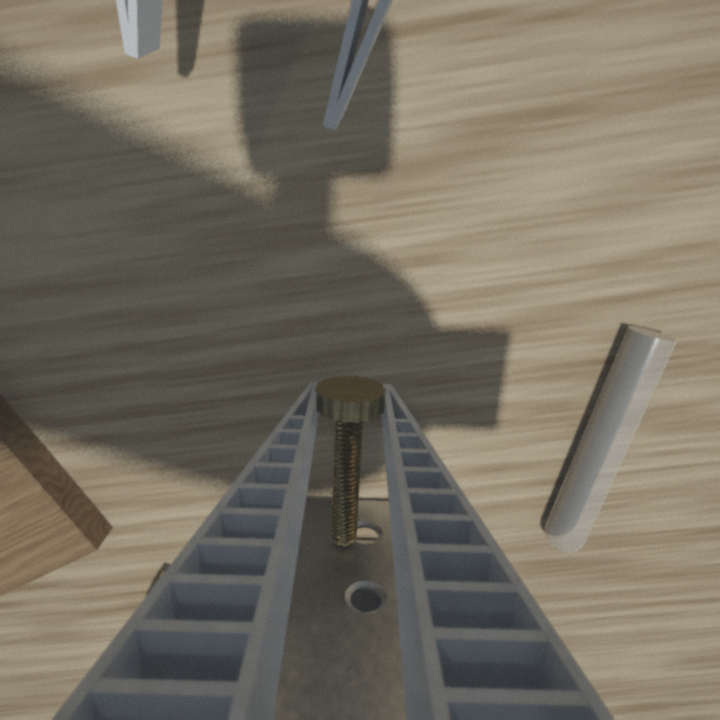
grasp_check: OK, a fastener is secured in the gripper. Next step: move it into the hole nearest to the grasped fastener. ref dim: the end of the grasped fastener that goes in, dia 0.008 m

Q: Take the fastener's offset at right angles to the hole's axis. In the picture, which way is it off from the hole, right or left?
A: left

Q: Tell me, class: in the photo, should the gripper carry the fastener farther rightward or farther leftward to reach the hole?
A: It should carry it farther rightward.

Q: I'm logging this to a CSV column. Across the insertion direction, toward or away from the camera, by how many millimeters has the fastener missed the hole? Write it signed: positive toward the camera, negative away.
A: 5
